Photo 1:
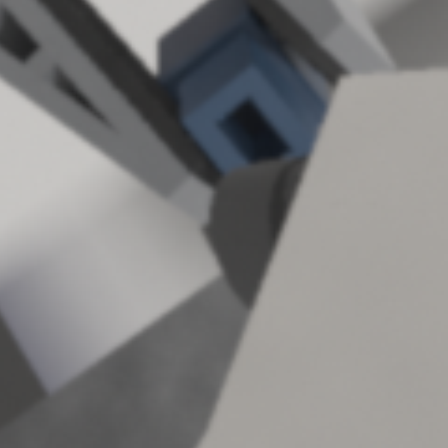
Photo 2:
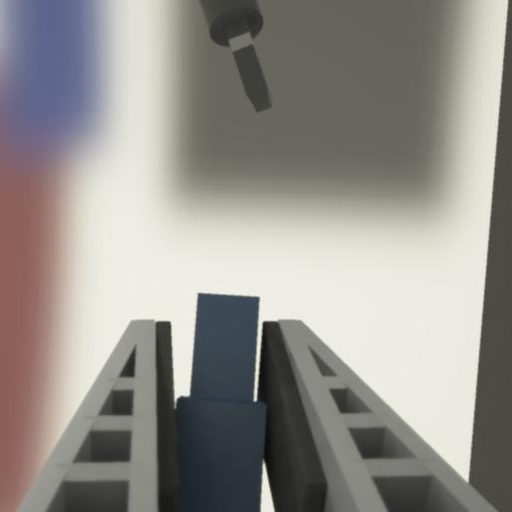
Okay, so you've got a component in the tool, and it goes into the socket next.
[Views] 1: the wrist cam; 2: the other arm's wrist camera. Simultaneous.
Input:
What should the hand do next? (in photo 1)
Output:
Swing the component's back end 14.6 degrees to the left and 16.5 degrees further from the camera, pivoting on its tip. Turn it 11.4 degrees anticlockwise, as seen from its back end. Shift the component 3 mm to the right. Then guide it straight in.

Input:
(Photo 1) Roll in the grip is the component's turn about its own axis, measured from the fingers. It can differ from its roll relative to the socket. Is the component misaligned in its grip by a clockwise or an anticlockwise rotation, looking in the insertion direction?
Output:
Anticlockwise

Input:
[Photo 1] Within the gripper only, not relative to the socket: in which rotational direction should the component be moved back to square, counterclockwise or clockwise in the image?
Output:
Clockwise
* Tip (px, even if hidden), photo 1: (228,248)
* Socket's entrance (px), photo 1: (253,137)
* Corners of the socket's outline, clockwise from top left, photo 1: (215,124), (249,97), (291,150), (257,177)
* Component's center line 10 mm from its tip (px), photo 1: (262,247)
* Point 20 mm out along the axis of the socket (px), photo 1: (264,204)
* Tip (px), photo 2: (262,105)
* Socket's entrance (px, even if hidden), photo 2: (228,303)
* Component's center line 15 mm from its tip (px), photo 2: (231,12)
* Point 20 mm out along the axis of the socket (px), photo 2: (238,167)
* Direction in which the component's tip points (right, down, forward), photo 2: [0.29, 0.95, -0.15]
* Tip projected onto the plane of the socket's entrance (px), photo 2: (250,302)
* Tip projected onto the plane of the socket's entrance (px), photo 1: (217,144)
